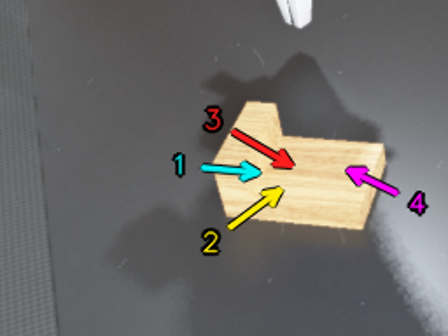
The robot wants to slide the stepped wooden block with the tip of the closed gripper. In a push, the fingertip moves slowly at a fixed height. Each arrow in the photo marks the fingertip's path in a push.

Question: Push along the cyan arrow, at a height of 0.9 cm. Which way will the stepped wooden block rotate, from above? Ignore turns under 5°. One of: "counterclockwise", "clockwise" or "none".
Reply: none
